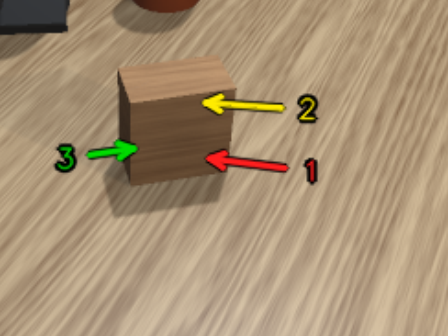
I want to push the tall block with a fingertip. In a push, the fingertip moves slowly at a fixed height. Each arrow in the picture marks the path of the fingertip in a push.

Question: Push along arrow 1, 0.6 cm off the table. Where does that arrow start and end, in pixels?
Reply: From (285, 168) to (209, 158)

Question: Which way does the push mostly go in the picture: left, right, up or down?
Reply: left

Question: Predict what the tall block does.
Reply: It slides along with almost no turn.
